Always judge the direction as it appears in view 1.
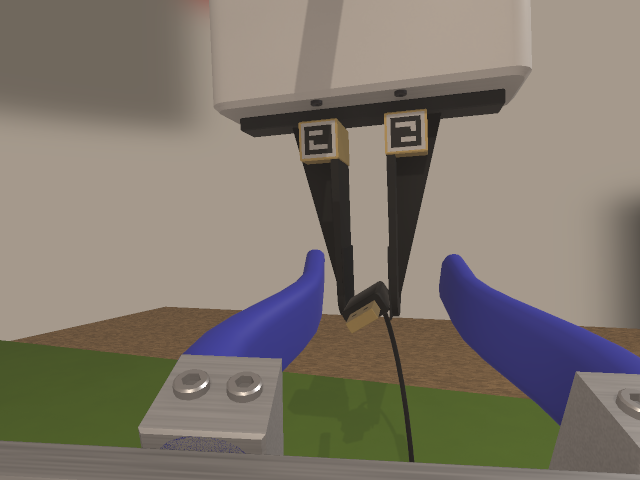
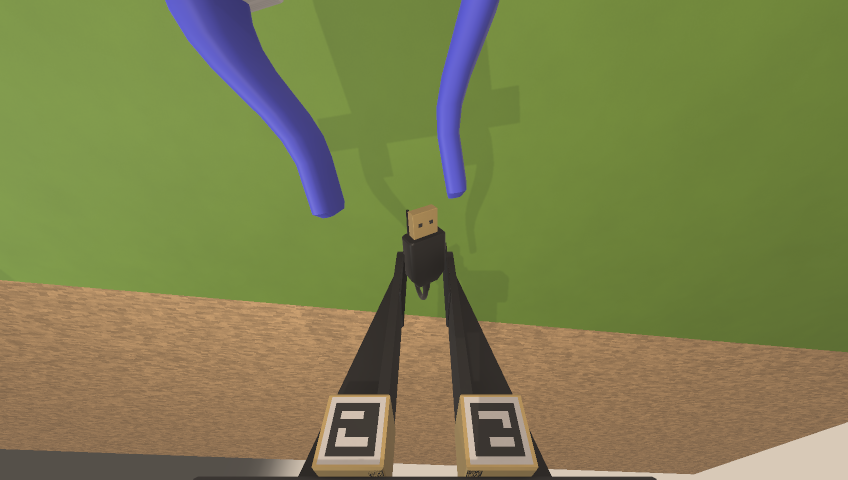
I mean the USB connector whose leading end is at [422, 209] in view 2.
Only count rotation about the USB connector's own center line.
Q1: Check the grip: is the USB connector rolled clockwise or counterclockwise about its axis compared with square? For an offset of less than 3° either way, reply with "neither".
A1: counterclockwise

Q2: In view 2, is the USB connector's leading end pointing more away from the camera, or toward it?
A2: toward
